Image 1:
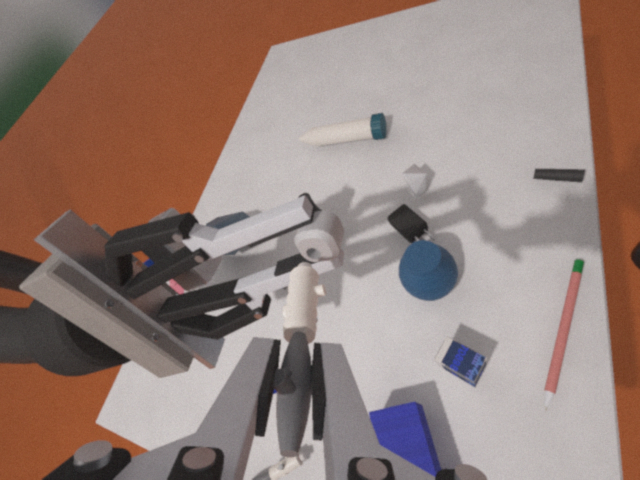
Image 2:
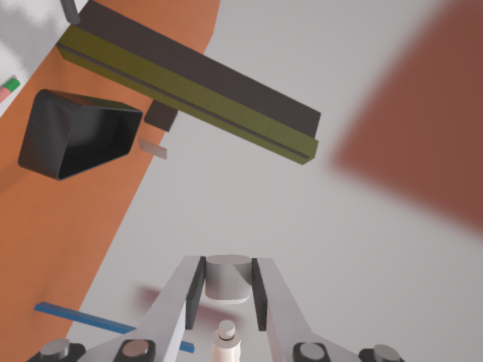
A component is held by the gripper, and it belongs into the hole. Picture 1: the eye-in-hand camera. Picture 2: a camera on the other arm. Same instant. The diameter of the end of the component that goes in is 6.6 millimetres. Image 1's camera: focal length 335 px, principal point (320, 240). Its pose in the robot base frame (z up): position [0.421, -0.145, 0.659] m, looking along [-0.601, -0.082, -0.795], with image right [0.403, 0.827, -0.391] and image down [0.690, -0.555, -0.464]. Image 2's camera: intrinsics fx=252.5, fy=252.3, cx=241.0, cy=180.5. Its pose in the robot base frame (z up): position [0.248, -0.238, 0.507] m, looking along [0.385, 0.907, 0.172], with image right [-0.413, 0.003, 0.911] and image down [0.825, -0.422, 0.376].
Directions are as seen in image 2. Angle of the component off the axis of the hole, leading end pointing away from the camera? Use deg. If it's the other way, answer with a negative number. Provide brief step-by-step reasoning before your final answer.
Leading end at (226, 325)
10 mm back along its center line: (226, 346)
If it were straight, that would be at (226, 350)
The difference has a component of 3.3 px away from the camera
At about 1.36 px/mm, that's 3.3 / 1.36 = 2.4 mm
Its back end leans asin(2.4 / 10) = 14° that way, so its leading end points towards the camera
=> -14
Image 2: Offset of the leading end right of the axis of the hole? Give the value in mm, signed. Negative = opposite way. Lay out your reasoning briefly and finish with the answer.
Leading end at (226, 325), hole at (223, 299)
Gap along the axis ≈ 10.1 mm
Pushed straight in, it lands at (227, 299)
Its miss has a component of 3.9 px right
Scale that way ≈ 2.4 px/mm
Offset = 3.9 / 2.4 = 1.6 mm
=> +1.6
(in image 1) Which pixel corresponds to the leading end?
(305, 267)
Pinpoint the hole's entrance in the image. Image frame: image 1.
(313, 253)
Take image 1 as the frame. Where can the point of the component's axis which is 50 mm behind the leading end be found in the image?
(295, 375)
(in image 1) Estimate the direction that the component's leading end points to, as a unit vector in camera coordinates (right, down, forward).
[0.02, -0.60, 0.80]
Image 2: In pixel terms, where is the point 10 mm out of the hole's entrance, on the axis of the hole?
(222, 324)
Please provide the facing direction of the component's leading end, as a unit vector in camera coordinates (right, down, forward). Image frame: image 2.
[0.03, -0.99, -0.15]
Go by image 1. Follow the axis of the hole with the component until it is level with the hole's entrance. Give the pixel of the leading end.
(311, 251)
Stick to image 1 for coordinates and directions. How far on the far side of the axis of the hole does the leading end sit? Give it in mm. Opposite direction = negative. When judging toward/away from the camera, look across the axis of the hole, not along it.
-0.9
